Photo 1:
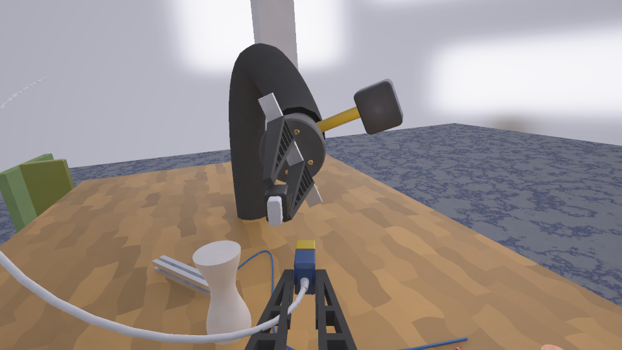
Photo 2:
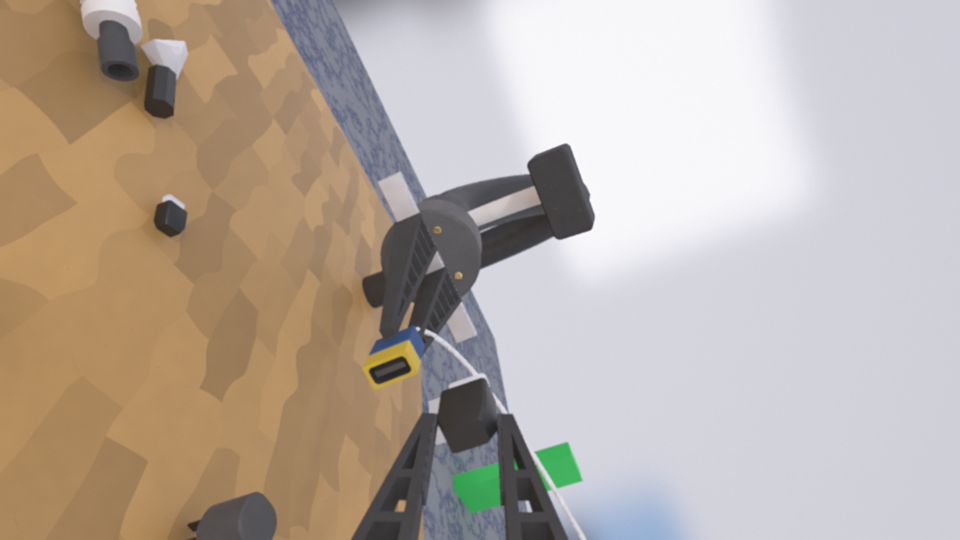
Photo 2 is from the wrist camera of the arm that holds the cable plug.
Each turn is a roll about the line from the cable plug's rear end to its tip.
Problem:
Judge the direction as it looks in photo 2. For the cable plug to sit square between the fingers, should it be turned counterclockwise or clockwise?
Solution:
Clockwise
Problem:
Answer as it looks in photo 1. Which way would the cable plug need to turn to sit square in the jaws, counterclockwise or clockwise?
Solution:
Counterclockwise
